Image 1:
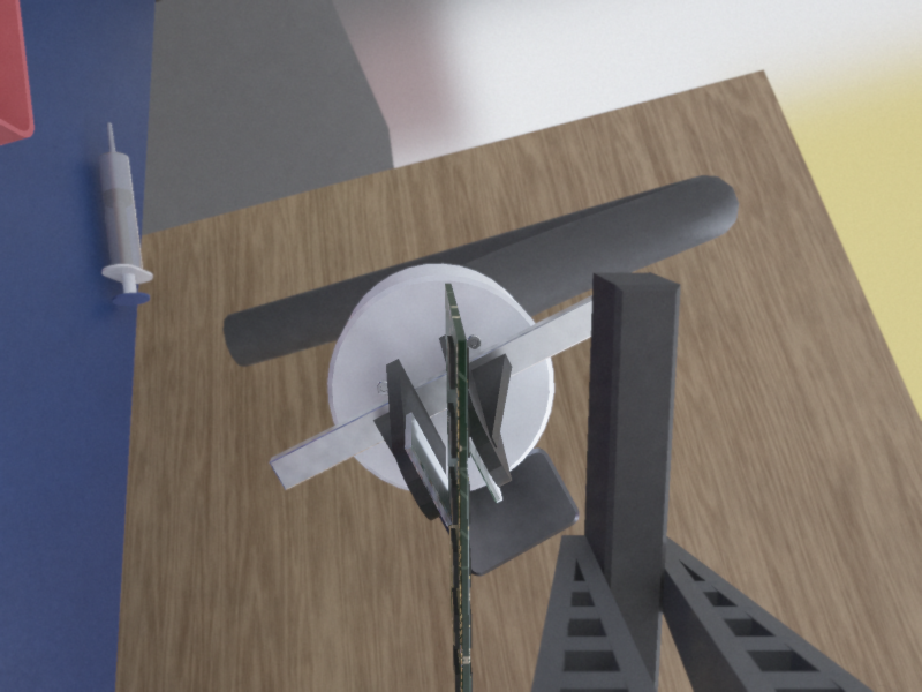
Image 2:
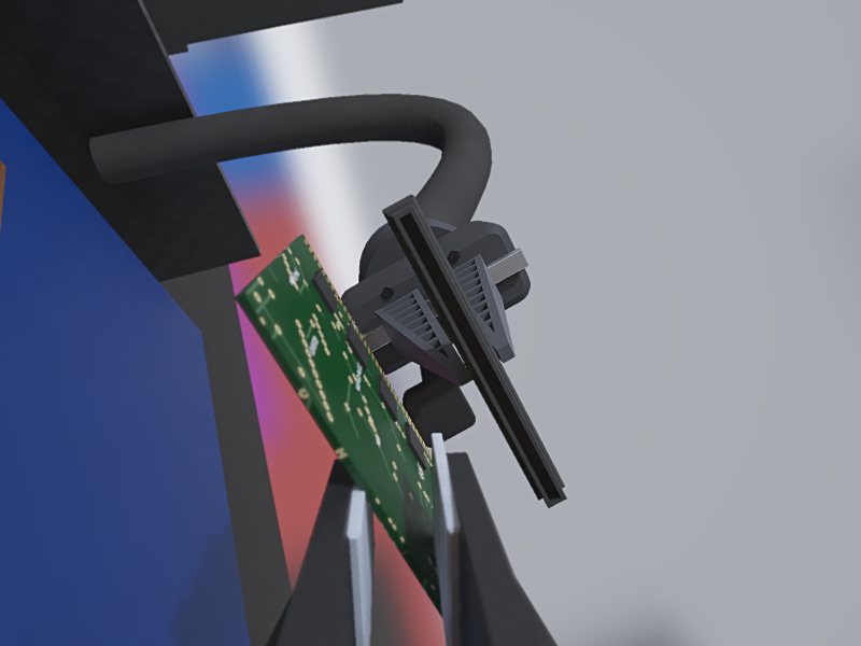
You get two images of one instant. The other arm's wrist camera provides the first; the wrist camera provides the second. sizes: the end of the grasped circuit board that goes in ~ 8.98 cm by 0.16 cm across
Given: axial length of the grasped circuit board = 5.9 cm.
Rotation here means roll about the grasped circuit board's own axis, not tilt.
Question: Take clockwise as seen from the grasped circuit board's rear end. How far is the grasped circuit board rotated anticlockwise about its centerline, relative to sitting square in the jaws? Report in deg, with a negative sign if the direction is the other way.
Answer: 26

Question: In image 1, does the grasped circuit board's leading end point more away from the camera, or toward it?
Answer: toward
